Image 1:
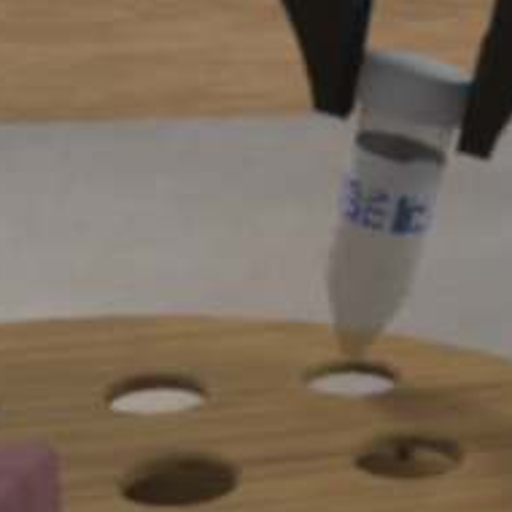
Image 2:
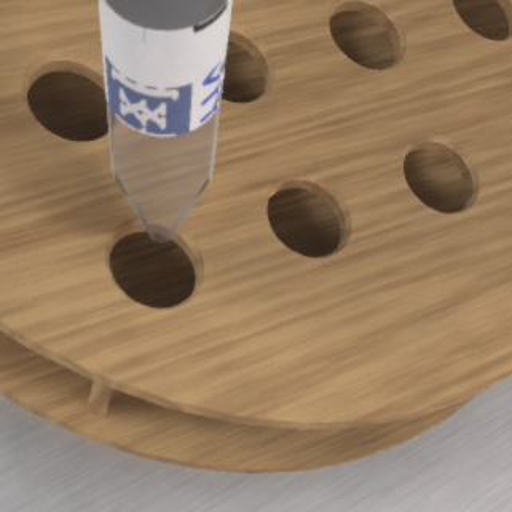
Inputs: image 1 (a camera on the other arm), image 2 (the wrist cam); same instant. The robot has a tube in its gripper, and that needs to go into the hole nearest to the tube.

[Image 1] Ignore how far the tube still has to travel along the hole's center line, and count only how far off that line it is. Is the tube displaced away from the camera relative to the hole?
No
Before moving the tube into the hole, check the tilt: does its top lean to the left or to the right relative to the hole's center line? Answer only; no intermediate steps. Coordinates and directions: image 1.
Right
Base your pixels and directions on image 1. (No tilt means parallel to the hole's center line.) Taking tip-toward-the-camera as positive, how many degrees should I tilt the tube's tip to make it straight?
4 degrees
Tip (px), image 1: (350, 353)
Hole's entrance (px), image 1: (352, 375)
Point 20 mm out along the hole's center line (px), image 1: (352, 287)
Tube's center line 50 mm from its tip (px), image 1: (405, 129)
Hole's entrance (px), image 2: (155, 262)
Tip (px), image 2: (161, 233)
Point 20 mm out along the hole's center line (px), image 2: (179, 189)
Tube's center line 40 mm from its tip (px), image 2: (164, 25)
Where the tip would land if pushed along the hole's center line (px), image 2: (155, 253)
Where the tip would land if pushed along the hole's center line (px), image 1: (350, 379)
